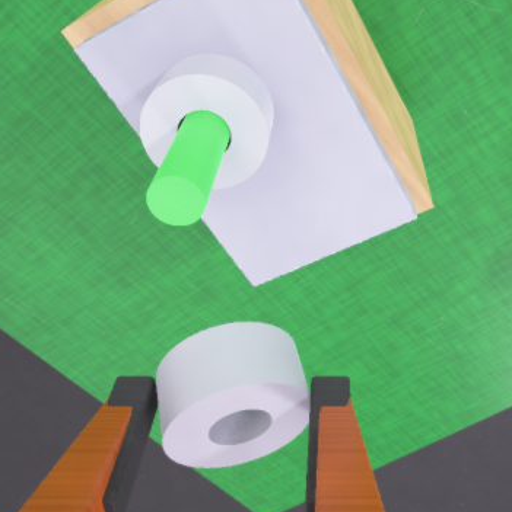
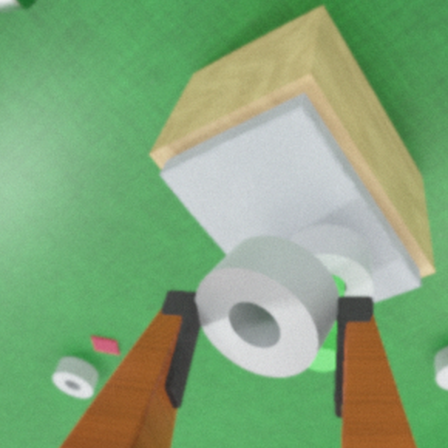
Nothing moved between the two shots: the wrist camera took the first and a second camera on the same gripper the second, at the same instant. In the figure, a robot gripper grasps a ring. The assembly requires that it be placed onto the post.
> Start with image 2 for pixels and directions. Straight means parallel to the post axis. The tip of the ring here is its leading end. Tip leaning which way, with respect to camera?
Away from the camera.
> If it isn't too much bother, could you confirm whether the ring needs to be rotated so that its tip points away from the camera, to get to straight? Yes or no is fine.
No
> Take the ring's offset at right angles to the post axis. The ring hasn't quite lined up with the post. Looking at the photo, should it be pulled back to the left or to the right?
It should be pulled back to the right.
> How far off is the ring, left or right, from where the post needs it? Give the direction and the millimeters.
14.1 mm left
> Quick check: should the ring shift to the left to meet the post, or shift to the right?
It should shift to the right.
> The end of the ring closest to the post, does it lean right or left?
It leans right.
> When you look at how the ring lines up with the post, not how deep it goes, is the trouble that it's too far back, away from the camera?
No
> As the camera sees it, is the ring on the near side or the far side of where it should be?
the near side
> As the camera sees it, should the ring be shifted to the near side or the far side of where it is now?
the far side
